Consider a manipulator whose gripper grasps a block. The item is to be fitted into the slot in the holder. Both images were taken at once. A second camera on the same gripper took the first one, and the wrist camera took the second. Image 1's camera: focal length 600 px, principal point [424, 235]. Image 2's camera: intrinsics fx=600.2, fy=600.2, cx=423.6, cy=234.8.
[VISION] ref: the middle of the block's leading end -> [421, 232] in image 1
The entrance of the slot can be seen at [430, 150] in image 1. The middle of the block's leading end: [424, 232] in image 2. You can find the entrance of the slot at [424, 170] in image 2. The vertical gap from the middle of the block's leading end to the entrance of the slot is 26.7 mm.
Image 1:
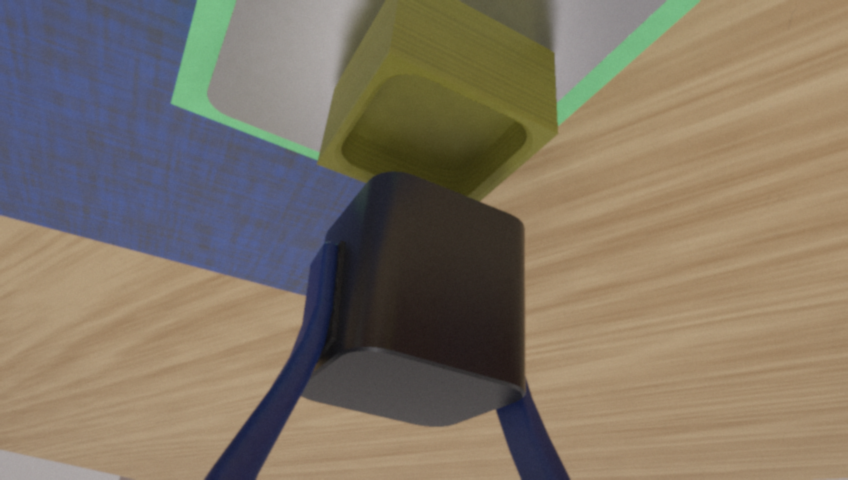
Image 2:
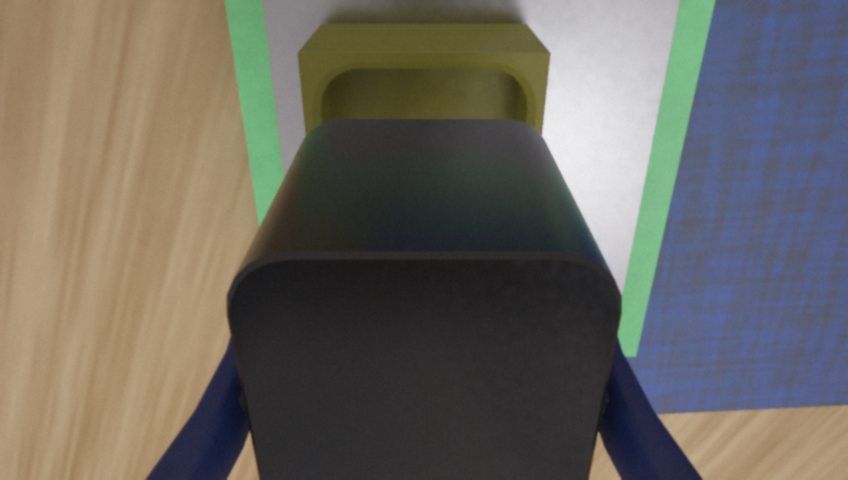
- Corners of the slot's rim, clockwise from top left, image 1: [395, 68], [539, 136], [456, 210], [331, 162]
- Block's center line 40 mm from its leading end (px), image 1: [405, 391]
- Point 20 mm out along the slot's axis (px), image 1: [424, 210]
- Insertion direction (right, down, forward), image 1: [0.09, -0.84, 0.53]
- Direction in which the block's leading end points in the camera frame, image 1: [0.09, -0.84, 0.53]
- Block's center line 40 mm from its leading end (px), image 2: [424, 404]
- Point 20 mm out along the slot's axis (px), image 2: [424, 214]
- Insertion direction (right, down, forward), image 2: [0.00, -0.49, 0.87]
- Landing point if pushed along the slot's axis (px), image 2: [424, 170]
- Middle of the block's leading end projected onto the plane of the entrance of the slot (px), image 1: [430, 150]
